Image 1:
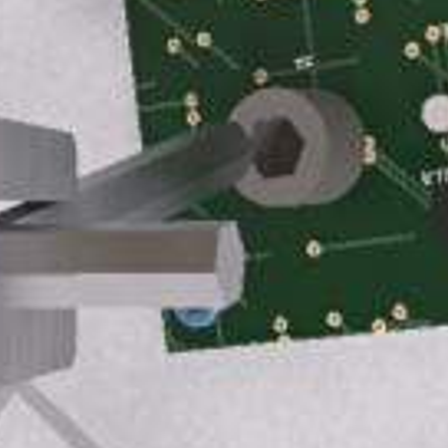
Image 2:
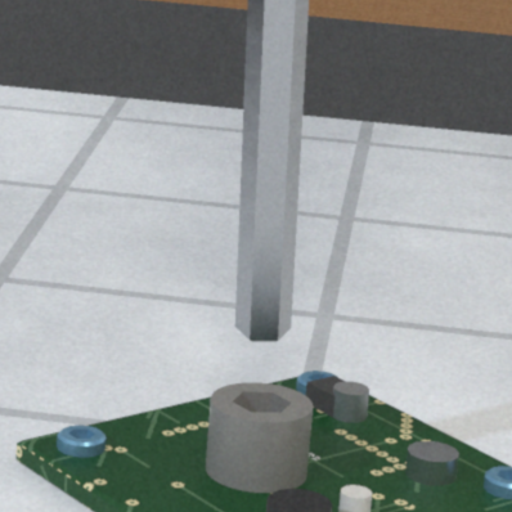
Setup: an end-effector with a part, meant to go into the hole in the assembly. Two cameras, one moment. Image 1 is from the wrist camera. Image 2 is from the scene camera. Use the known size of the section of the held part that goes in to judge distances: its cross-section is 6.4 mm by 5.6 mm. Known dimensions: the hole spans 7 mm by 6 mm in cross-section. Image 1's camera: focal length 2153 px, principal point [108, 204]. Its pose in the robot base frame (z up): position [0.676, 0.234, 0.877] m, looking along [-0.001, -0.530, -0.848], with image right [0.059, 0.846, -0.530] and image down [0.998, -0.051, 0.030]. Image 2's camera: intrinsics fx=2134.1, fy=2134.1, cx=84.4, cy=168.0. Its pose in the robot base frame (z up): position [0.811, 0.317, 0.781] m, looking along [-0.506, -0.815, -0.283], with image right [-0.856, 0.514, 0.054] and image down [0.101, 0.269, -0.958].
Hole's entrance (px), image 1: [274, 147]
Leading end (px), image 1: [226, 150]
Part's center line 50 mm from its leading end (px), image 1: [9, 253]
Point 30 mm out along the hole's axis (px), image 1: [115, 149]
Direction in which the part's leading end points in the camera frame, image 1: [0.38, -0.18, 0.91]
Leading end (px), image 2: [262, 329]
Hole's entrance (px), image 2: [261, 402]
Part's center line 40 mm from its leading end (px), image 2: [277, 12]
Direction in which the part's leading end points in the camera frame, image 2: [0.00, 0.88, 0.48]
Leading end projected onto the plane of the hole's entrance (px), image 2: [257, 400]
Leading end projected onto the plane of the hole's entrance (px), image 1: [268, 149]
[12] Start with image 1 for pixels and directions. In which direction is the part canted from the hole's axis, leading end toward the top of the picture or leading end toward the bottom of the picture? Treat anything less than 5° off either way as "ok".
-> Up
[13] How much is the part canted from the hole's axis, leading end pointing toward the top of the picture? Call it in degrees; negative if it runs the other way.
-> 9
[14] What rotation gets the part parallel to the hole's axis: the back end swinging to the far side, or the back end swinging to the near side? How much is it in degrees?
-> Far side, 10°
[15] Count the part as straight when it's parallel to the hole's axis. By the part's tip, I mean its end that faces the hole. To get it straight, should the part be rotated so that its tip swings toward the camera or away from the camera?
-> Toward the camera
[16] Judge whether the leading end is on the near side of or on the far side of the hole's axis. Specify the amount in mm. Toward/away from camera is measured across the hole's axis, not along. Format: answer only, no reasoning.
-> Far side, 1 mm
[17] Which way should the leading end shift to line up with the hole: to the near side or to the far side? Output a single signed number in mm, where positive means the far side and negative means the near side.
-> -1
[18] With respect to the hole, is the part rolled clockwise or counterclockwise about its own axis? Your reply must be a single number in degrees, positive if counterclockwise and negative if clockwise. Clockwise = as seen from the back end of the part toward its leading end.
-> -7
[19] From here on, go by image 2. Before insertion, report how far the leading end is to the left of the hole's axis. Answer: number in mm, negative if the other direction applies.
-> 1
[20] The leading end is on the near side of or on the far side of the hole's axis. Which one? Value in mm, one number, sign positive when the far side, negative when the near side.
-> 0
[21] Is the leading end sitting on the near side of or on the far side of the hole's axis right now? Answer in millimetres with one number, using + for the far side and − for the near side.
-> 0
